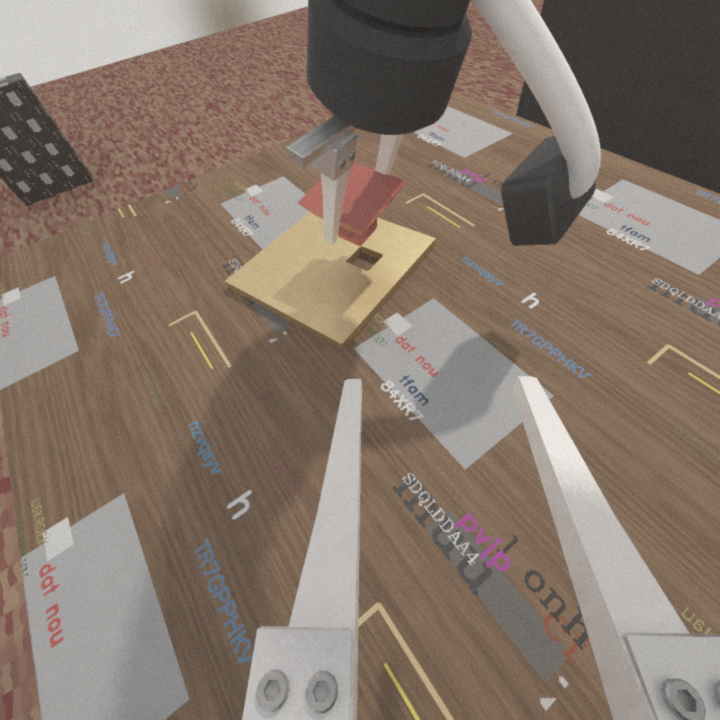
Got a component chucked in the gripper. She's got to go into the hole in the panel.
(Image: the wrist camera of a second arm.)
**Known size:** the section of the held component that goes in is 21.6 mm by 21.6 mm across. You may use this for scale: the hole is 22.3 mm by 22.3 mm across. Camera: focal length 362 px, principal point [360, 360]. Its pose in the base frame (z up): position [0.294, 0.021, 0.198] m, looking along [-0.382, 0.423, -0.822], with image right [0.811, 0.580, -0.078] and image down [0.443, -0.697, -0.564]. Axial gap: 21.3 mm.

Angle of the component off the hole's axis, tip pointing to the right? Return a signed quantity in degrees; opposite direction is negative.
2
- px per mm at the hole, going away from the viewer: 0.8
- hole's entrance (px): [364, 258]

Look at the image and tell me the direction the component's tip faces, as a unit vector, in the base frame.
[-0.06, 0.11, -0.99]
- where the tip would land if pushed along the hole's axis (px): [359, 255]
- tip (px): [357, 232]
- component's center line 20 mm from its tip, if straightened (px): [354, 208]

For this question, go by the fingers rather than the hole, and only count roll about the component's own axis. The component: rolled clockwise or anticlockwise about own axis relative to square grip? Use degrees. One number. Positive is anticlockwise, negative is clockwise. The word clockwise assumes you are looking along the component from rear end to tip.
0

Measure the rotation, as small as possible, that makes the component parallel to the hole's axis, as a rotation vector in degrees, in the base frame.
[-7, -3, 0]

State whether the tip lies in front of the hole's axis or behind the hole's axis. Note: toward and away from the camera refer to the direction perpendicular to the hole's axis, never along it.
behind

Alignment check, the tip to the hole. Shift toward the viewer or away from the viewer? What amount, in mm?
3.6 mm toward
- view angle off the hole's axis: 50°
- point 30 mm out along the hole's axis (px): [361, 225]

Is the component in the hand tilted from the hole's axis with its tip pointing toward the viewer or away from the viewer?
away

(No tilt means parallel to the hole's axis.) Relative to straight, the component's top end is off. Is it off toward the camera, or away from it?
toward
